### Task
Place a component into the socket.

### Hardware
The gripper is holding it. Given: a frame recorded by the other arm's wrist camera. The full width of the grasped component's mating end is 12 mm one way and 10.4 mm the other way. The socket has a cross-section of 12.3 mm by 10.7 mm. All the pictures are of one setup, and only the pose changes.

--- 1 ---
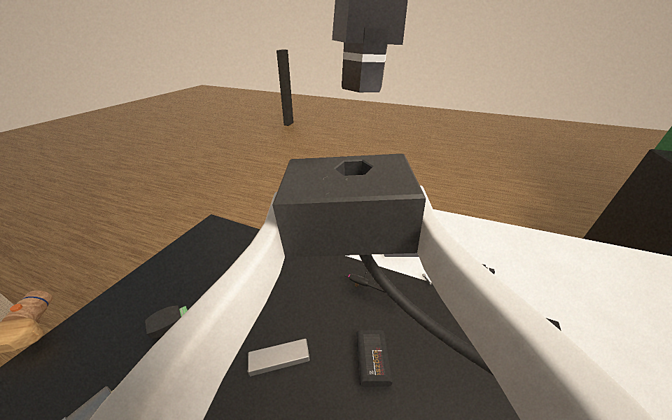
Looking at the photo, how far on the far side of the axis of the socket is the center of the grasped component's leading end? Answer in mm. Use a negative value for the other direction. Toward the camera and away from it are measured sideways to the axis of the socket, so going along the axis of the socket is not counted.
-1

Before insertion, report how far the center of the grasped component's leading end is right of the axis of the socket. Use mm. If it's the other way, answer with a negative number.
3

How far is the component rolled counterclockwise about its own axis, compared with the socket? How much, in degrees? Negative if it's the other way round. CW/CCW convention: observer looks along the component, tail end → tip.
20
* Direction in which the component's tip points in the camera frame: [-0.05, 0.82, 0.58]
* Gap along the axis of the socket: 24 mm

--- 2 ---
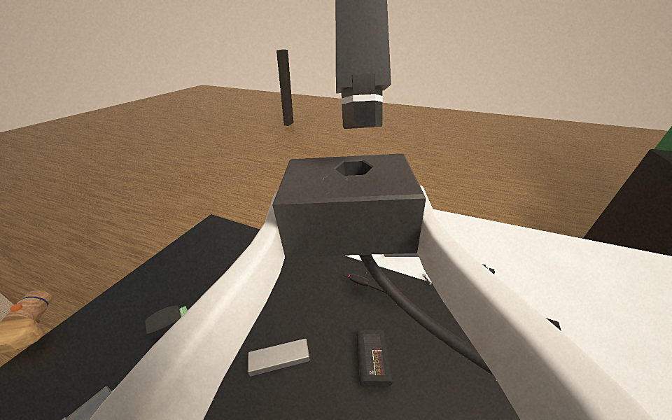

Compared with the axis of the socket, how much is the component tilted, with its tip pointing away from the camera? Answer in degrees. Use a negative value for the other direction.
-19

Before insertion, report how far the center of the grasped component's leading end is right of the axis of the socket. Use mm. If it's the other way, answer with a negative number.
3

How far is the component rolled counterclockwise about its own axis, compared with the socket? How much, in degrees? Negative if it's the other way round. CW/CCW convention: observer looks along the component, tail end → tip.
3
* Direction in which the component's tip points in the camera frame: [0.06, 0.96, 0.28]
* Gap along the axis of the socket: 13 mm

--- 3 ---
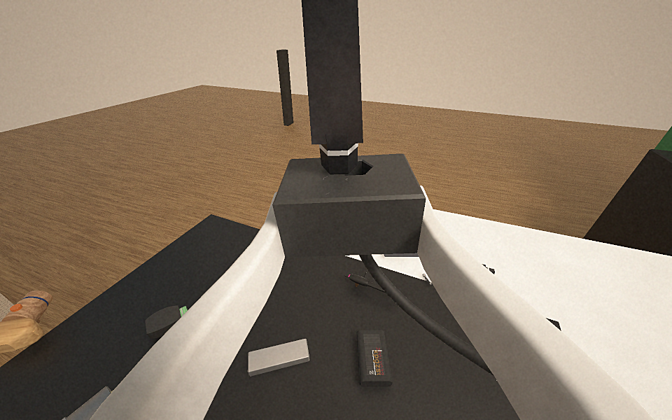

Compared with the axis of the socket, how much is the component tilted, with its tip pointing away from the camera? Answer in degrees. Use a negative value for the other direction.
7

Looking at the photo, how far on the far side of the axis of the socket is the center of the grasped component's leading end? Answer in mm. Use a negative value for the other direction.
0

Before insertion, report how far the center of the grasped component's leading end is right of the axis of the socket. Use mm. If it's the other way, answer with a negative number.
-5

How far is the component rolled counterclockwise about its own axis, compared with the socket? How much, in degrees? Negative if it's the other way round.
-2
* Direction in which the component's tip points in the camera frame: [0.05, 0.74, 0.67]
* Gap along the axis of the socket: 1 mm

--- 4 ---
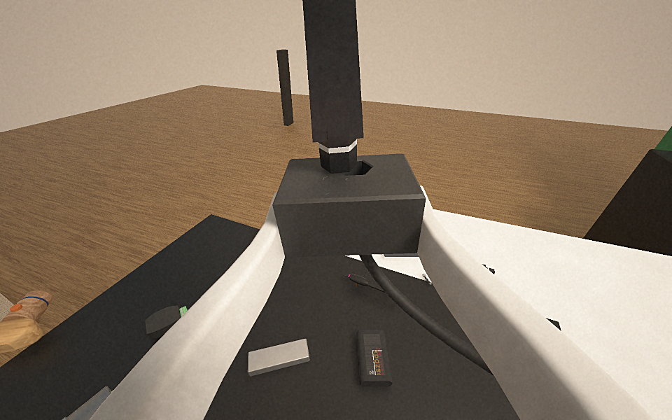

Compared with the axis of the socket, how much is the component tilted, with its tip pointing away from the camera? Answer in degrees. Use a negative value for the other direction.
1

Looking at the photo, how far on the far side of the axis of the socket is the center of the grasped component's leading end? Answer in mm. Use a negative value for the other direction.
0

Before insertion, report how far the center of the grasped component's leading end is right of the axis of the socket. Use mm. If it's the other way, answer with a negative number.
-5

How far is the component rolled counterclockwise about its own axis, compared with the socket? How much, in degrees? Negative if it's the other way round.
4
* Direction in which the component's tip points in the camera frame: [0.07, 0.81, 0.59]
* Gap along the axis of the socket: 1 mm

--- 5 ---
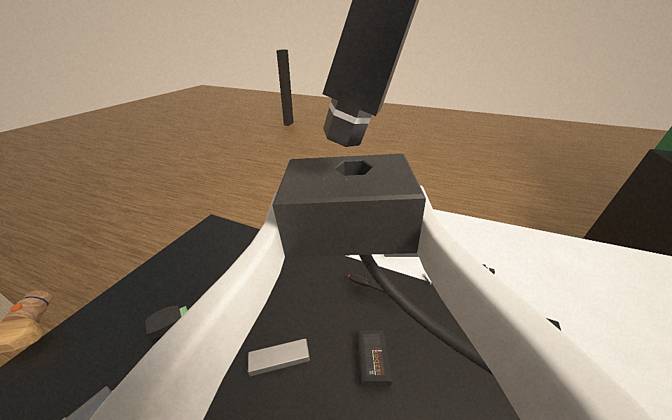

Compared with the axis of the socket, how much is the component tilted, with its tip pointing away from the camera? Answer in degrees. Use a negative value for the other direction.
2

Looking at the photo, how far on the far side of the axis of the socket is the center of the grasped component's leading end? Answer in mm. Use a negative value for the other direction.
-4

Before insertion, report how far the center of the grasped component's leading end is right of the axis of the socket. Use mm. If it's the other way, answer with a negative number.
-4

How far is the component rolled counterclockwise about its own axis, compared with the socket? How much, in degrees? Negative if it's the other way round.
-16
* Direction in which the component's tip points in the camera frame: [-0.30, 0.76, 0.58]
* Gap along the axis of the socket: 12 mm
